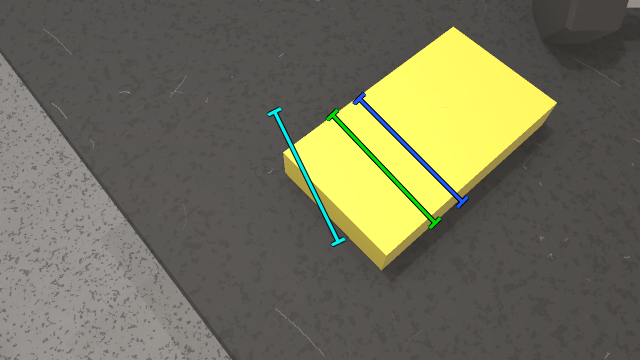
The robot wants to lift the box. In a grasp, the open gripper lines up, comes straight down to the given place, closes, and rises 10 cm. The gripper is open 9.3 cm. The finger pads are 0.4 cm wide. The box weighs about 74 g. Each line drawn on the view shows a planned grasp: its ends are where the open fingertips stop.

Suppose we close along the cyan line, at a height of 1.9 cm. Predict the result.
It slips out as the fingers close.
